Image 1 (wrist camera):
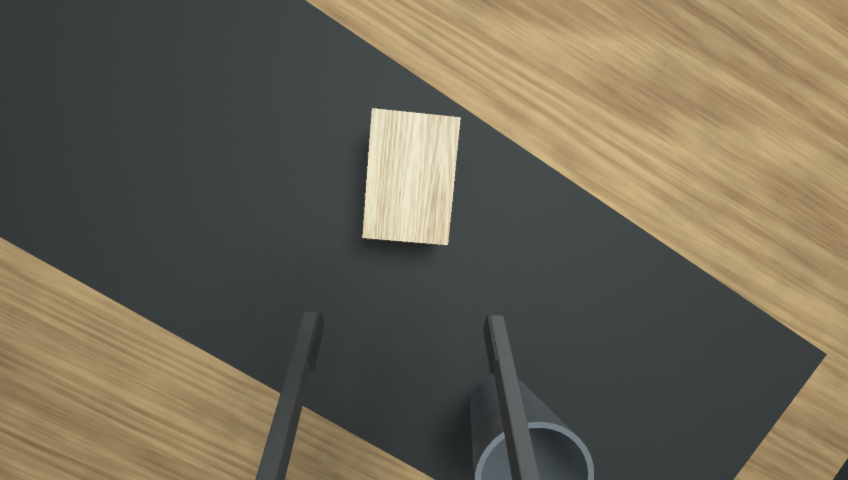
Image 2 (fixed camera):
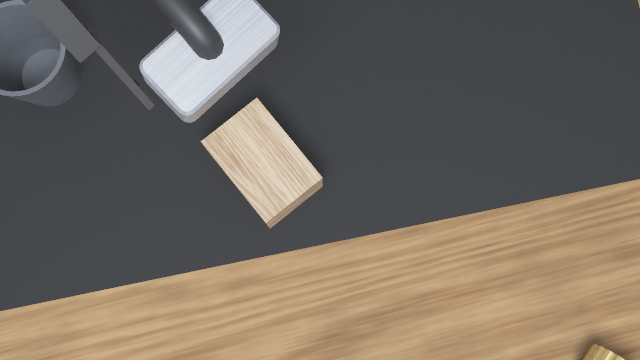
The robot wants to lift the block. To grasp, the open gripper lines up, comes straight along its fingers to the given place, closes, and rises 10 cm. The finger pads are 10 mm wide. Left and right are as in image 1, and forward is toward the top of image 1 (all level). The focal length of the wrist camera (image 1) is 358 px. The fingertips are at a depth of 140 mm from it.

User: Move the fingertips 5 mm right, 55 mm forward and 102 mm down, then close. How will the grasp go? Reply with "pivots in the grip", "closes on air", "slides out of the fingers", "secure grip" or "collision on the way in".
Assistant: secure grip
